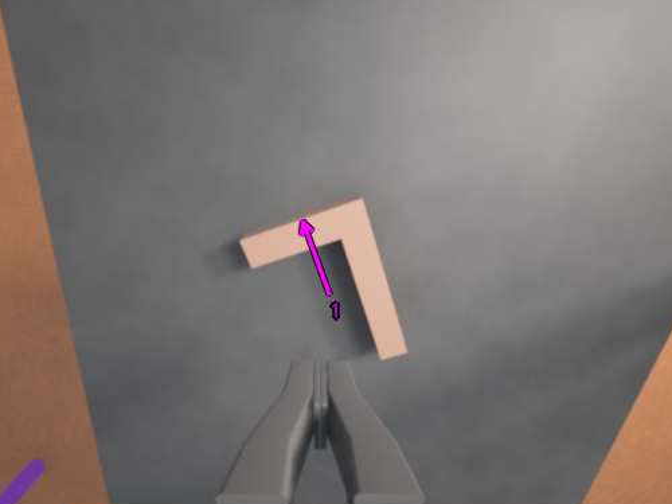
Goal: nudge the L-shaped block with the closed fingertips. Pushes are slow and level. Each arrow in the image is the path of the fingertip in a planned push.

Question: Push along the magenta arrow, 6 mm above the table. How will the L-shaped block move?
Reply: It slides, and turns clockwise by about 15° (seen from above).
